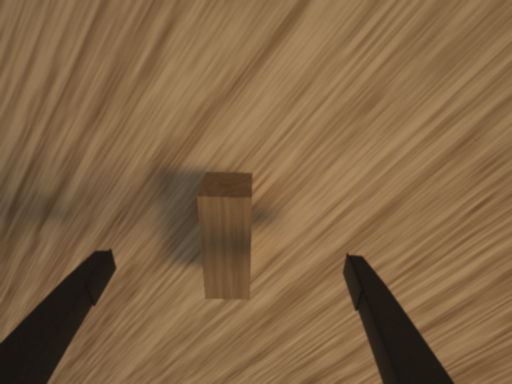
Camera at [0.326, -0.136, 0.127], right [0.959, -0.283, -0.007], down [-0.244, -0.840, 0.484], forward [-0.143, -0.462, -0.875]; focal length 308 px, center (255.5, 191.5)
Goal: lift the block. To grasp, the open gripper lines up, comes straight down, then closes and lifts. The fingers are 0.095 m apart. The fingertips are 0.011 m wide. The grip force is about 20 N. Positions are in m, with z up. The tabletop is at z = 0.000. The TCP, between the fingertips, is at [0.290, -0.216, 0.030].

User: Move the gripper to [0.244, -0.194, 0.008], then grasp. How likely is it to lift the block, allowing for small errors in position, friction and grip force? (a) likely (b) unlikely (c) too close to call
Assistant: b

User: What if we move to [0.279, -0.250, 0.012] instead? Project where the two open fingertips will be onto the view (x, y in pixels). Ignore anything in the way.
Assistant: [141, 288] and [324, 292]

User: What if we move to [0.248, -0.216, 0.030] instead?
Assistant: [27, 279] and [247, 283]
